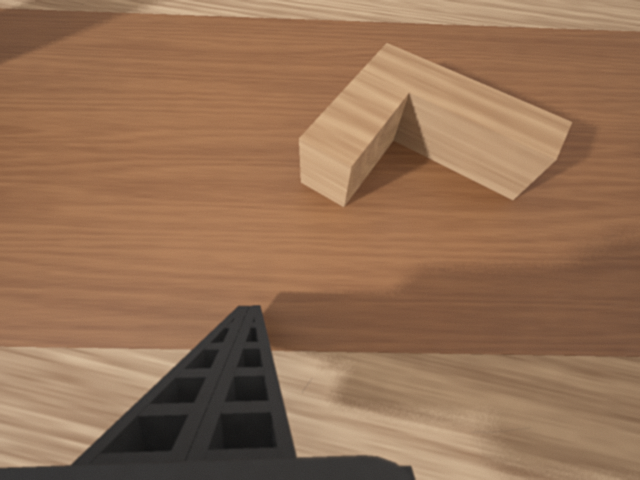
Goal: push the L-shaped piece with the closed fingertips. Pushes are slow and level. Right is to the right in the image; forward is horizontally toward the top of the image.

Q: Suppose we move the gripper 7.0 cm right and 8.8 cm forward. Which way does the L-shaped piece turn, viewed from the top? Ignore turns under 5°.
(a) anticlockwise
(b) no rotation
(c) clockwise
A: b

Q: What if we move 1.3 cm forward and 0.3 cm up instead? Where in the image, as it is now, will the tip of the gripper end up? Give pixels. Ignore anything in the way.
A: (252, 290)

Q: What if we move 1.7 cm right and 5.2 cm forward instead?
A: (296, 213)
